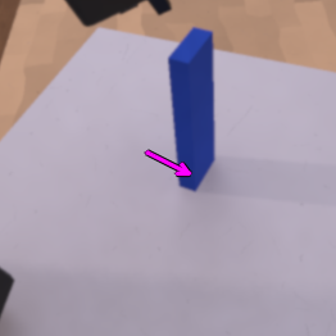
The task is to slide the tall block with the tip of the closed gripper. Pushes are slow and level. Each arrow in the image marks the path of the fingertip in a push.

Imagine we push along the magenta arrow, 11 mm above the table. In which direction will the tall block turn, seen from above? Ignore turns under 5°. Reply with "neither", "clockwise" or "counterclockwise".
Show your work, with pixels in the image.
The push goes from (147, 152) to (188, 173).
In the image, it goes mostly right.
The center of mass is at (194, 115). Projected to the push's height, it's at (196, 161).
The push's line passes below the center of mass.
Pushing right, below the center of mass, turns it counterclockwise.
Answer: counterclockwise
